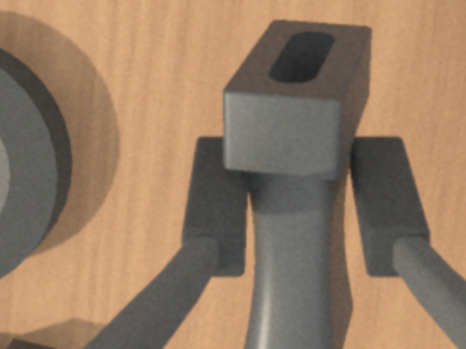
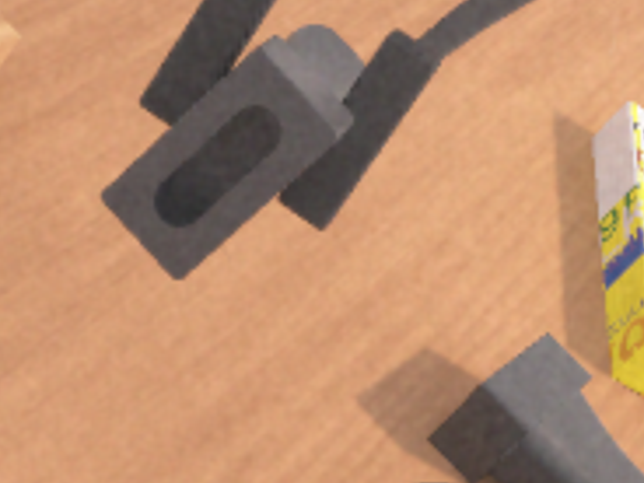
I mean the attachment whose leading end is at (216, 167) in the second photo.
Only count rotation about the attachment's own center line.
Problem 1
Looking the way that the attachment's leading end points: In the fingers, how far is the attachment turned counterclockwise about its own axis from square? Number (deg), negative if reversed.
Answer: 13
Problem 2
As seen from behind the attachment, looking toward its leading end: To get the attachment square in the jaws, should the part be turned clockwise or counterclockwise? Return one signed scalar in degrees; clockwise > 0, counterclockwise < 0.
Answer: 13
